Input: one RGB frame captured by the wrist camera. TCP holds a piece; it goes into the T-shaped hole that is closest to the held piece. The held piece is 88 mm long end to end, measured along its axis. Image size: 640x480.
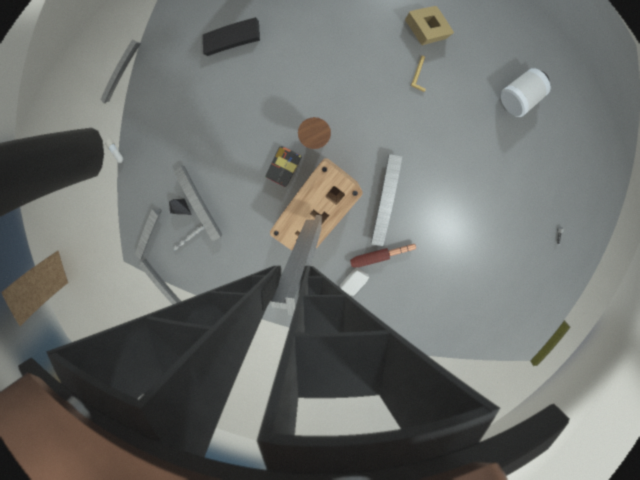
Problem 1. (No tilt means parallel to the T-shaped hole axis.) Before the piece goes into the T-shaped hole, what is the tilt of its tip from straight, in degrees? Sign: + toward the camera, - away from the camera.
+7°
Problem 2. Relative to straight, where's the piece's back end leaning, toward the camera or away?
It's leaning away from the camera.
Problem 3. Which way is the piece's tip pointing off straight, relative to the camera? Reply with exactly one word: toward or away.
toward
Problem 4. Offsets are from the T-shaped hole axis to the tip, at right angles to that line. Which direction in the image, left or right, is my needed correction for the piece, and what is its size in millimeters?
Right, 2.3 mm
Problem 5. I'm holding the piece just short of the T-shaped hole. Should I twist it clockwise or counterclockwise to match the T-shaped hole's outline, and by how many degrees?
Clockwise, 37 degrees.
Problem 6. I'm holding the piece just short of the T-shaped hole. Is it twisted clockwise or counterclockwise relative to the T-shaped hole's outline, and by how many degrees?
Counterclockwise, 37 degrees.
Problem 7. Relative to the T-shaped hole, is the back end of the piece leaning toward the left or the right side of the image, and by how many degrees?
Toward the left side, 3 degrees
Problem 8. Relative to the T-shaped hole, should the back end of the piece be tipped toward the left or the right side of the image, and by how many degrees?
Toward the right side, 3 degrees
